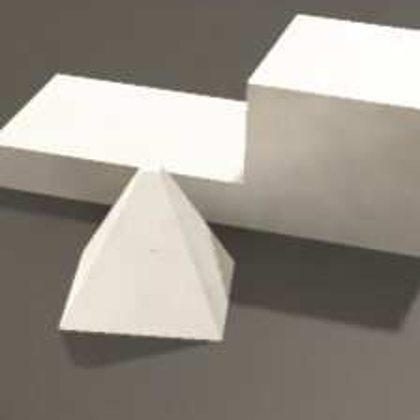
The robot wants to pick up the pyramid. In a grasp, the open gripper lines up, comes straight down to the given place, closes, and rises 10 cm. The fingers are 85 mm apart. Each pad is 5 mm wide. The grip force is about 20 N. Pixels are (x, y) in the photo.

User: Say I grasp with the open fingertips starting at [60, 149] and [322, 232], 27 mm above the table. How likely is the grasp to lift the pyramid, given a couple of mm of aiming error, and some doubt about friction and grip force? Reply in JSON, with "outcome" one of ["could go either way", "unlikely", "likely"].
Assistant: {"outcome": "unlikely"}
